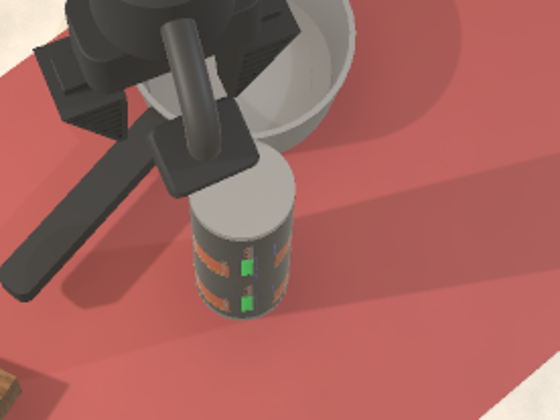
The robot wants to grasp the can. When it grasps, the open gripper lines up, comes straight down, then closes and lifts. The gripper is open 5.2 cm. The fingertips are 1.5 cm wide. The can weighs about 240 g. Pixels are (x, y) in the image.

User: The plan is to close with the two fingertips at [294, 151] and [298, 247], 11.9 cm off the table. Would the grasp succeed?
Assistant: No.
